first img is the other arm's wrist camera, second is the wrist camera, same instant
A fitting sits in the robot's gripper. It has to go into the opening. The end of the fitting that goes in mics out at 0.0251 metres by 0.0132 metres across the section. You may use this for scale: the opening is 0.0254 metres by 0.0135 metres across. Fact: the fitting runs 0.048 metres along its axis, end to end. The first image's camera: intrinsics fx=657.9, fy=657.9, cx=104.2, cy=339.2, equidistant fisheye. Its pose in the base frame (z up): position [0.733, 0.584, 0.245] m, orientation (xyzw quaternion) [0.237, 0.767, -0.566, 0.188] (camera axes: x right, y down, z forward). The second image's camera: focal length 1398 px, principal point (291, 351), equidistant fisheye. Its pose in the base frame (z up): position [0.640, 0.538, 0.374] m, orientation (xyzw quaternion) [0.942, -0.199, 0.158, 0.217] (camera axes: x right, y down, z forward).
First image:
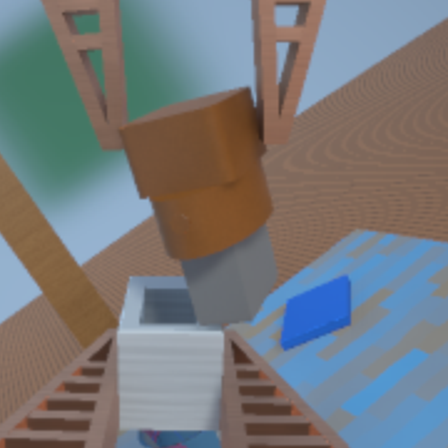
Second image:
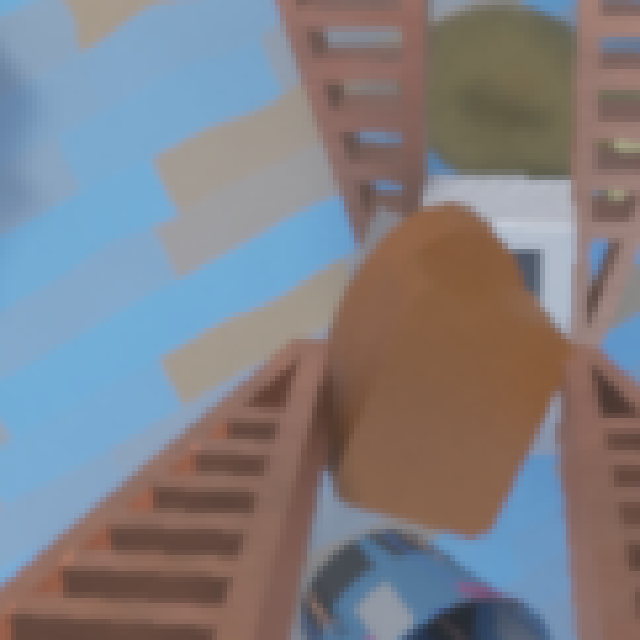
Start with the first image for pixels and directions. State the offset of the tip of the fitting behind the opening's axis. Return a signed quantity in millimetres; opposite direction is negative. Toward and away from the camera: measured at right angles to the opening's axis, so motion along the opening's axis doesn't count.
-5.5
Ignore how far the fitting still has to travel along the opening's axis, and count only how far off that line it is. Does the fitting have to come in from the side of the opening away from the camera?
No
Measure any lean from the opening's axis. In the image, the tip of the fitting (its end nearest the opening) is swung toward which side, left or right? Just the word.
right
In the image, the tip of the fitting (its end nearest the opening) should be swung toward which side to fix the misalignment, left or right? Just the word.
left
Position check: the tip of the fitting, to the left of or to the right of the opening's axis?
Right
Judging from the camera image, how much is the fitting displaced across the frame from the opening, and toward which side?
17.9 mm toward the right
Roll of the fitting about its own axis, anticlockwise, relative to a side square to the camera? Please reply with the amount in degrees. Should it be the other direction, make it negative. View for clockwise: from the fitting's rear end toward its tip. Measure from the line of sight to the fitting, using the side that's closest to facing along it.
-22
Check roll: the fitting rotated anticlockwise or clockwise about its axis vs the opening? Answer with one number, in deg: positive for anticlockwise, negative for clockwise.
-22
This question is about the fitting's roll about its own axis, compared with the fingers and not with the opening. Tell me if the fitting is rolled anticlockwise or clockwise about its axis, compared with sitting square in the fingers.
Clockwise
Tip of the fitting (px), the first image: (241, 301)
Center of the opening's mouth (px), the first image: (168, 305)
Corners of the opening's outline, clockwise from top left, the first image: (144, 288), (194, 288), (196, 325), (138, 324)
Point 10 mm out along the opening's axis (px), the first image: (168, 267)
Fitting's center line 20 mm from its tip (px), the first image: (220, 223)
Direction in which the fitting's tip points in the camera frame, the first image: [0.31, 0.88, 0.37]
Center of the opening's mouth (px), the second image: (497, 323)
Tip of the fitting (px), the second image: (385, 290)
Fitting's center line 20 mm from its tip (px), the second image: (410, 337)
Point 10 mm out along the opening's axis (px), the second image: (495, 347)
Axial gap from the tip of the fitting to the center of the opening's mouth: 3.7 mm
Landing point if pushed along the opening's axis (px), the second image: (388, 282)
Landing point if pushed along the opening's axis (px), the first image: (240, 315)
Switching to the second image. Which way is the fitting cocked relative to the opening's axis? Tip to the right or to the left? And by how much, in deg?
Left, 16 deg
